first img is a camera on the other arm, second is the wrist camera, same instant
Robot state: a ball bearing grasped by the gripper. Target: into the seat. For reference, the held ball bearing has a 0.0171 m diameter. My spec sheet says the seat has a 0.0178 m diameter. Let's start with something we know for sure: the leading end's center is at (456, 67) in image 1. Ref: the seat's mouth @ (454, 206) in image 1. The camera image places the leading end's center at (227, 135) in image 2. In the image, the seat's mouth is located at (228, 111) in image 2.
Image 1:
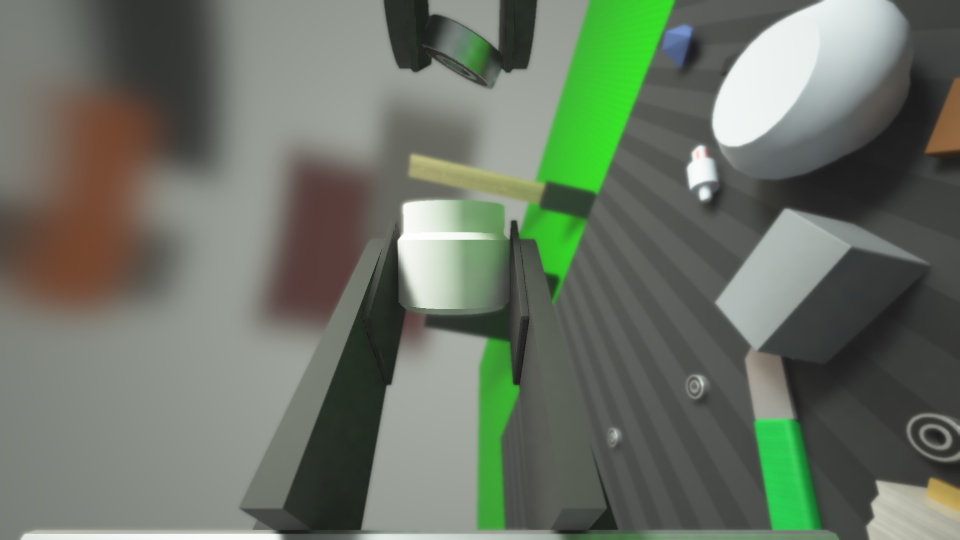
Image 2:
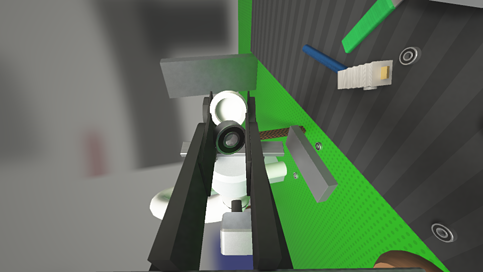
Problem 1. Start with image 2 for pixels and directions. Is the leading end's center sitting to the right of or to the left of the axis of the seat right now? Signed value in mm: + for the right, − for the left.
1.3
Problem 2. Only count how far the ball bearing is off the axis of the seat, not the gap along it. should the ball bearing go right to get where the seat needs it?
no
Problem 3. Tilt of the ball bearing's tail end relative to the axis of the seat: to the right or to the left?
right
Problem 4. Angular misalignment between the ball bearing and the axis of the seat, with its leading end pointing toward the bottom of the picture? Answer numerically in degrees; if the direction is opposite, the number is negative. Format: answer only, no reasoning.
-14
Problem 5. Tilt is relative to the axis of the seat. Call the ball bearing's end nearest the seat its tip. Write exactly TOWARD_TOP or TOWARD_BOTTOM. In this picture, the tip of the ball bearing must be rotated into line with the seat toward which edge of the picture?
TOWARD_BOTTOM
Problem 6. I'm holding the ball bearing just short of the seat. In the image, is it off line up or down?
down
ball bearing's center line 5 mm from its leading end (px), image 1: (467, 43)
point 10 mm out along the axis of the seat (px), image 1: (454, 164)
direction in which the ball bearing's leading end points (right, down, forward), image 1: [-0.46, 0.84, 0.29]
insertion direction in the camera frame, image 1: [0.00, 1.00, 0.06]
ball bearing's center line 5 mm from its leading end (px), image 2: (231, 139)
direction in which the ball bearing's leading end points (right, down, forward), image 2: [-0.46, -0.43, 0.78]
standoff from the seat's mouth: 27.6 mm
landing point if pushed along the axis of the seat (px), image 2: (230, 125)
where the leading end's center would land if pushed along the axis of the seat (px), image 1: (457, 201)
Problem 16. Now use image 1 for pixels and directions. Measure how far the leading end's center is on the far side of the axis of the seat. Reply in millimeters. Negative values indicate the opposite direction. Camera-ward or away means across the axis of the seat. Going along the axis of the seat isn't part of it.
-9.6
